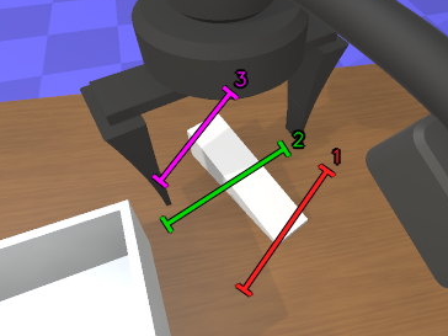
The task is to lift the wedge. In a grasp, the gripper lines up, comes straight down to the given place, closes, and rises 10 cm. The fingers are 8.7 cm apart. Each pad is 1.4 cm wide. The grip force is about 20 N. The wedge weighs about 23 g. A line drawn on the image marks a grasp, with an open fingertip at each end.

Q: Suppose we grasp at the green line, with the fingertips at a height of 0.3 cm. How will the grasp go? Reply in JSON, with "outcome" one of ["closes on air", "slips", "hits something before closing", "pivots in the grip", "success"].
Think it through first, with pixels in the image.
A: Open fingertips: [166, 224] and [284, 148]
Way in: clear.
The fingers overlap it by 1.3 cm from their tips.
Width at the pads: 2.3 cm
Once gripped, the pads press on it head-on.
Weight: about 23 g
Center of mass: [234, 167], 0.5 cm horizontally from the middle of where it's gripped
The pads can hold that.
Answer: {"outcome": "success"}
